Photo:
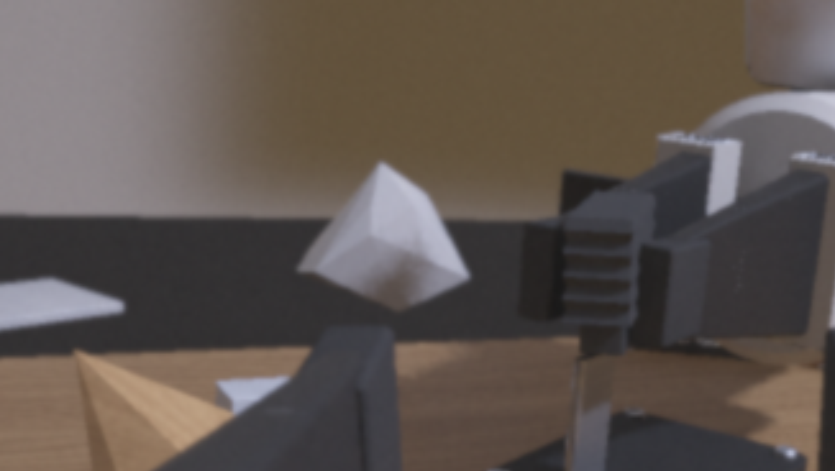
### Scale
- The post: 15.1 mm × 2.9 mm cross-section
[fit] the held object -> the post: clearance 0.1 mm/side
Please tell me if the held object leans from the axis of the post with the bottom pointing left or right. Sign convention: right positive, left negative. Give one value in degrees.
4
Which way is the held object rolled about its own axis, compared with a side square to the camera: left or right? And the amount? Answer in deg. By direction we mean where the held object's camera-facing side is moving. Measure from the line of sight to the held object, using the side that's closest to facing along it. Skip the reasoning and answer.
Left, 8°
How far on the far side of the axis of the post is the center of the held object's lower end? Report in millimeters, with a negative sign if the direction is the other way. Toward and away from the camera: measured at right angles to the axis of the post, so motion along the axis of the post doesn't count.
0
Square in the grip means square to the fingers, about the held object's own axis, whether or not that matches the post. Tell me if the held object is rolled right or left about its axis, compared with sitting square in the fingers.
Right
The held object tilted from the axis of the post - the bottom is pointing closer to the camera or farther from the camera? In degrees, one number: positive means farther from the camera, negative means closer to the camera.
1
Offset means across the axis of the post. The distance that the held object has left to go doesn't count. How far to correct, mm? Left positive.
3 mm
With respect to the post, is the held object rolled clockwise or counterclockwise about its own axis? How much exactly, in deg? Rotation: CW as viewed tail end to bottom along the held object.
Counterclockwise, 20°
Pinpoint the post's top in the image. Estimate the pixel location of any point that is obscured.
(595, 353)
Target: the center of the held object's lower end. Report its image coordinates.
(609, 341)
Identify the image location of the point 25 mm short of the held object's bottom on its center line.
(612, 224)
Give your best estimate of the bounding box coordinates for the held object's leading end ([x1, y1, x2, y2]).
[578, 327, 637, 356]
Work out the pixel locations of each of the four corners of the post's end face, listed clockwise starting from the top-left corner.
(572, 358), (606, 345), (618, 348), (584, 361)
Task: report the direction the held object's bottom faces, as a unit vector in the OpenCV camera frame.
[-0.03, 0.95, 0.30]
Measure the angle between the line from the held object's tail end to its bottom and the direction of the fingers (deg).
93°
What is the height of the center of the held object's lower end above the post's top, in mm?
3 mm
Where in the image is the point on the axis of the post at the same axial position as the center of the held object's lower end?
(597, 340)
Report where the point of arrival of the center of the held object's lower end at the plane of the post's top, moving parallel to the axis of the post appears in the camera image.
(607, 354)
